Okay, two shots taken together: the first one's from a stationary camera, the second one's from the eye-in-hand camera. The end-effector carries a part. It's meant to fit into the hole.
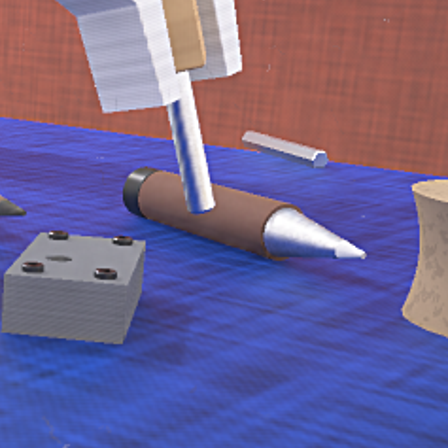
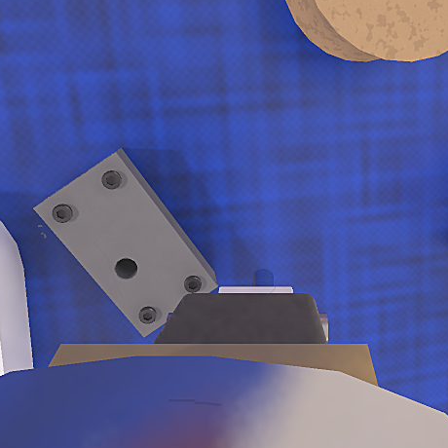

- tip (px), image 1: [201, 211]
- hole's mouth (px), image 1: [59, 258]
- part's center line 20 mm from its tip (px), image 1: [183, 119]
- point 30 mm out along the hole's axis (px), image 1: [67, 130]
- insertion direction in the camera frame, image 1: [-0.04, 0.95, 0.30]
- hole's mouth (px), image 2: [126, 268]
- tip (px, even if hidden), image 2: [263, 276]
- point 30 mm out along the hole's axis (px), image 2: [114, 310]
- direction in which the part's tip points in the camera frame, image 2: [0.00, -0.46, 0.89]
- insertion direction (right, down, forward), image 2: [-0.19, -0.24, 0.95]
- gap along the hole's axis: 17.2 mm
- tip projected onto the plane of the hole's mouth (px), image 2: [253, 256]
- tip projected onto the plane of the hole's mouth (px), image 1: [194, 289]
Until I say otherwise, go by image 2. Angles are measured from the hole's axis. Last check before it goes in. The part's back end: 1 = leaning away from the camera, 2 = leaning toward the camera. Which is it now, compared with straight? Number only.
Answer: 1
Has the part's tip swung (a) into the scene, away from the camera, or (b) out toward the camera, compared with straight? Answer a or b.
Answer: b
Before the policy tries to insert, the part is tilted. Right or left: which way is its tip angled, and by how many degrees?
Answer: Right, 11 degrees
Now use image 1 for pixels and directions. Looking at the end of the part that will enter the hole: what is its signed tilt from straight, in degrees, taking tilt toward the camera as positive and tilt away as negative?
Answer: -4°
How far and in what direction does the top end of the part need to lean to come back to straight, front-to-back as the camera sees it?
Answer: 4° away from the camera
